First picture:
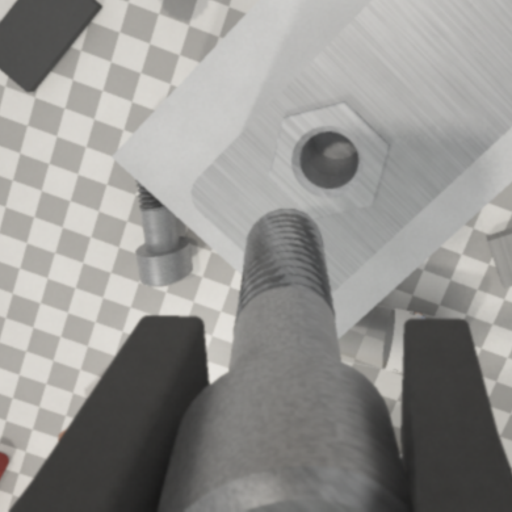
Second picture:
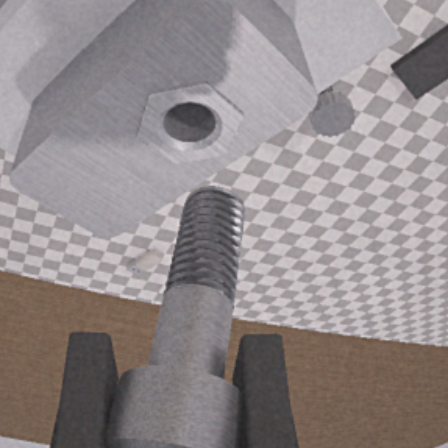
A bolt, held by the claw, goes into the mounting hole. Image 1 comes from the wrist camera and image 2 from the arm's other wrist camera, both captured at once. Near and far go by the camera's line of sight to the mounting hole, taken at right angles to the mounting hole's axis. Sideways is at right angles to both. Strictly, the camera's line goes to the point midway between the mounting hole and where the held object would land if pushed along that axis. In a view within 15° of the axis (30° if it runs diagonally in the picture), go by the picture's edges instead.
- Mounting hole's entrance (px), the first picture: (328, 162)
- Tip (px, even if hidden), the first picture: (284, 242)
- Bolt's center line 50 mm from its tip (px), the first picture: (286, 438)
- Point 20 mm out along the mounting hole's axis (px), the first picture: (321, 183)
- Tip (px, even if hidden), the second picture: (215, 206)
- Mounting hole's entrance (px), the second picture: (189, 127)
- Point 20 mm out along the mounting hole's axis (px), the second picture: (190, 173)
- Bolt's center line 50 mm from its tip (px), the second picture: (182, 388)
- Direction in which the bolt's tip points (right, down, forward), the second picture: [0.17, -0.69, 0.71]
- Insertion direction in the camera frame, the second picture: [0.00, -0.74, 0.67]
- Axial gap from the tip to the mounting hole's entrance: 38.3 mm
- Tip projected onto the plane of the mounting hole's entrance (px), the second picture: (209, 110)
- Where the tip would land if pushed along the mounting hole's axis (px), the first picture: (307, 186)
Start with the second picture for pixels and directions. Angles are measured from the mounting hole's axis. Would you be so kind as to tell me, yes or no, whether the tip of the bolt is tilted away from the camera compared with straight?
Yes
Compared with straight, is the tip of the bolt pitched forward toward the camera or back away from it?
The tip is pitched back away from the camera.
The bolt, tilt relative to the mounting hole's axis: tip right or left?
Right
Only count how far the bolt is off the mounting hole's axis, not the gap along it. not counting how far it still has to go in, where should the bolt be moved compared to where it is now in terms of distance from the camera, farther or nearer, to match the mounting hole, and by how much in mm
farther, 6.6 mm
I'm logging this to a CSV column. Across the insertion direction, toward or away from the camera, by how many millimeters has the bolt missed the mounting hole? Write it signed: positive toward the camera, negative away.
6.6
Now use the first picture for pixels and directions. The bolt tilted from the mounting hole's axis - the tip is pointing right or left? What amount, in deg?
Left, 10°
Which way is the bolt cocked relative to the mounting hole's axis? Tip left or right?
Left
